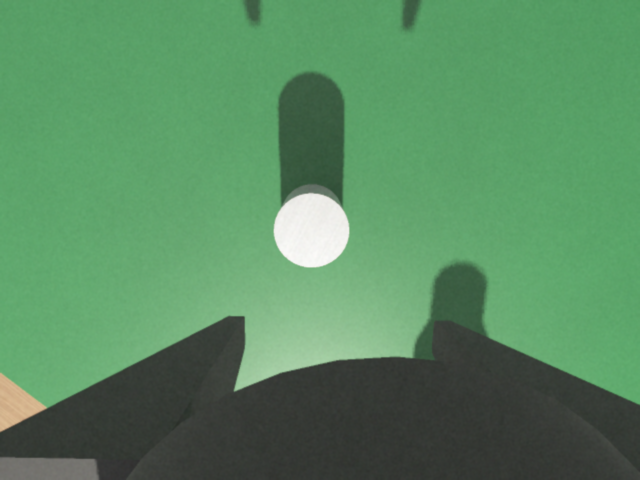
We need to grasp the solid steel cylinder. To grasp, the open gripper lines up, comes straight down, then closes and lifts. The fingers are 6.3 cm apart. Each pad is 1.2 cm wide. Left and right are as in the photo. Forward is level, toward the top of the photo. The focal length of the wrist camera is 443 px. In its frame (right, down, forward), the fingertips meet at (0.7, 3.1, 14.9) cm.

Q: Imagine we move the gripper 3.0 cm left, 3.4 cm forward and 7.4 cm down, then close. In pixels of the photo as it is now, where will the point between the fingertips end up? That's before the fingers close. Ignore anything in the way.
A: (269, 203)

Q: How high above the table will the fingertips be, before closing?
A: 2.0 cm

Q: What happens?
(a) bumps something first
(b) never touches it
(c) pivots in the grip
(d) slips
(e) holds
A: a

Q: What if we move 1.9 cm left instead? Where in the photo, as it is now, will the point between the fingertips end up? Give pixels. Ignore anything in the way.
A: (283, 333)

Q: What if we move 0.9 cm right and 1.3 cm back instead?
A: (364, 367)

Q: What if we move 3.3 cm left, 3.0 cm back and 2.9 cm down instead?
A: (255, 371)

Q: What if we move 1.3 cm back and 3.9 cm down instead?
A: (334, 323)

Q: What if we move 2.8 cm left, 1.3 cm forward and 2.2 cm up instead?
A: (244, 325)

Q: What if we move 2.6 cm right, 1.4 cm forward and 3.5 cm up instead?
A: (448, 339)

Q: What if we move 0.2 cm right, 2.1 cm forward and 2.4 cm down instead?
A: (340, 255)

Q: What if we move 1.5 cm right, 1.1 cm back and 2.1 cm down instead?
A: (375, 336)
